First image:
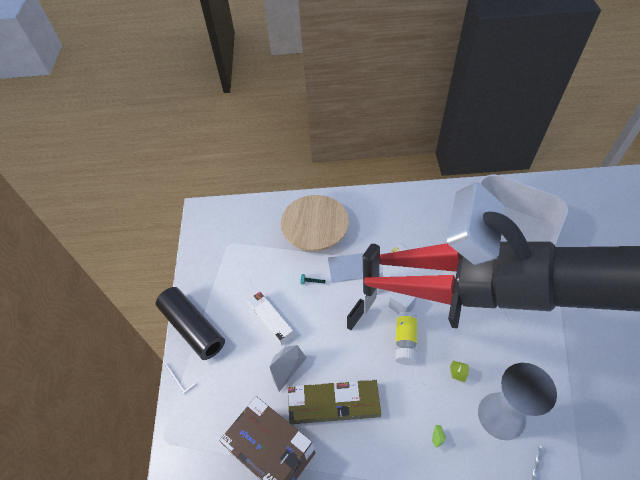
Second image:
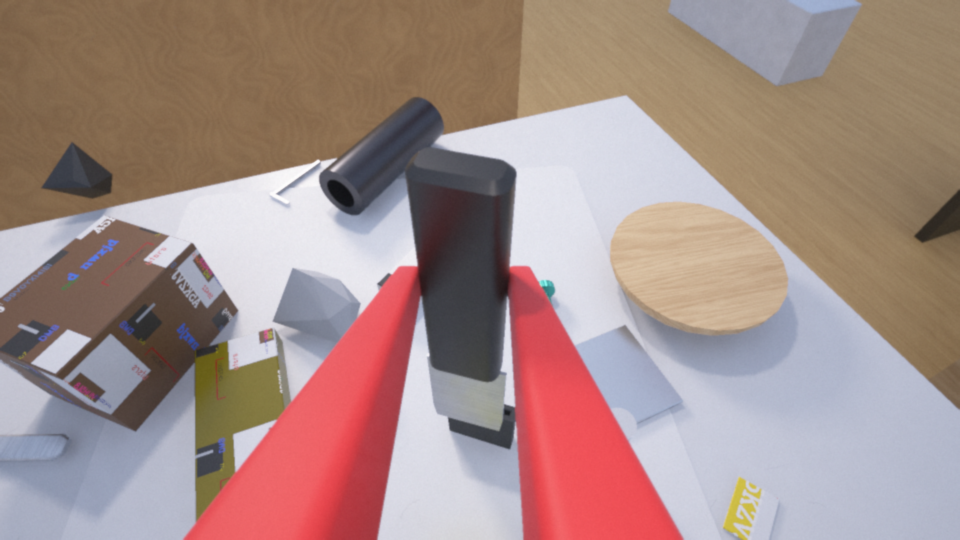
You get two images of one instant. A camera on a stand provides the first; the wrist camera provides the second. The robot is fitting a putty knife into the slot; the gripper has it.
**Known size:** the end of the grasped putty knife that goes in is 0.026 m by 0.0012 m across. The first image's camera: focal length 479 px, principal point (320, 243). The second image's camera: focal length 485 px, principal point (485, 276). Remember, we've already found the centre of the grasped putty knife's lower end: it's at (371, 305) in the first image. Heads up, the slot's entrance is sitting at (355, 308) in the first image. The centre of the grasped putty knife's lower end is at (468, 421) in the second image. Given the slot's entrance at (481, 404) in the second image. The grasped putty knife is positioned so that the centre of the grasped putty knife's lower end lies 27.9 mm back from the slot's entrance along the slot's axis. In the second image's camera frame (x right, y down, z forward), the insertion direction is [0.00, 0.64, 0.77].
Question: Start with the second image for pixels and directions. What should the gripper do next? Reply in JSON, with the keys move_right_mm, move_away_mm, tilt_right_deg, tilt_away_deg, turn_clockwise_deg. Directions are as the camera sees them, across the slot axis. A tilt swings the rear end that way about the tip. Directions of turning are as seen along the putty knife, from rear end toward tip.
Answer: {"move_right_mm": 5.6, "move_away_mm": 19.5, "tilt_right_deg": -1, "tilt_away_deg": -2, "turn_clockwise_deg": 2}

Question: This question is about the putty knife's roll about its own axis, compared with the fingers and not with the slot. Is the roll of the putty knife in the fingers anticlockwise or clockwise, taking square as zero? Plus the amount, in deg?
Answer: clockwise, 16 degrees
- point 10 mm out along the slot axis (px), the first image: (355, 305)
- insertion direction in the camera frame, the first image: [0.04, 0.57, 0.82]
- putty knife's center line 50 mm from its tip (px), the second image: (465, 347)
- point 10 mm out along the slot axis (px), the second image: (480, 394)
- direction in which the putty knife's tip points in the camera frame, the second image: [-0.01, 0.67, 0.74]
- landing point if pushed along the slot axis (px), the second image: (469, 448)
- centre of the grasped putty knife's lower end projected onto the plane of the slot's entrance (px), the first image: (370, 315)

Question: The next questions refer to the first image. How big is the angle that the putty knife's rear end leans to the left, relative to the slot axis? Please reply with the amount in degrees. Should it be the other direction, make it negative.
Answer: 2

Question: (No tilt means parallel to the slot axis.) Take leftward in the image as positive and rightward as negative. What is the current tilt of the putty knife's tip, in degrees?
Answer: -2°
